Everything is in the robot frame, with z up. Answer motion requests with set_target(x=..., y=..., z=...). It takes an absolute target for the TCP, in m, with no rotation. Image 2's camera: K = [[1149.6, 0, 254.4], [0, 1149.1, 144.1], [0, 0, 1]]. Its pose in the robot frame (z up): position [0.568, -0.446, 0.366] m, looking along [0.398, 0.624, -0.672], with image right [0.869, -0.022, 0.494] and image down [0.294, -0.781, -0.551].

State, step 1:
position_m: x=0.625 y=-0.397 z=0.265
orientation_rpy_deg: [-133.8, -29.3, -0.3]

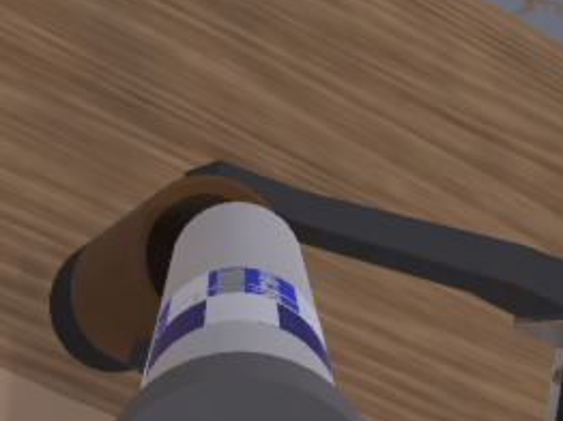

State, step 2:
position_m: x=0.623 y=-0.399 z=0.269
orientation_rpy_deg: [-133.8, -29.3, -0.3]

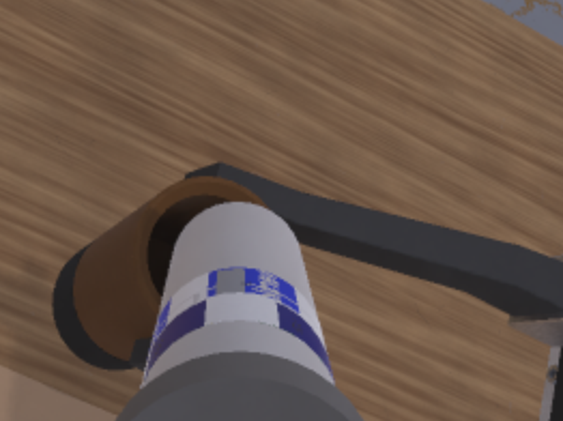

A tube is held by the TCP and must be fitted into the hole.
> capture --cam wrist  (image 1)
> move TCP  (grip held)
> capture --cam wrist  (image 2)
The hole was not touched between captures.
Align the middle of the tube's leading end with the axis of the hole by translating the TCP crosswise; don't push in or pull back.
set_target(x=0.624, y=-0.395, z=0.271)
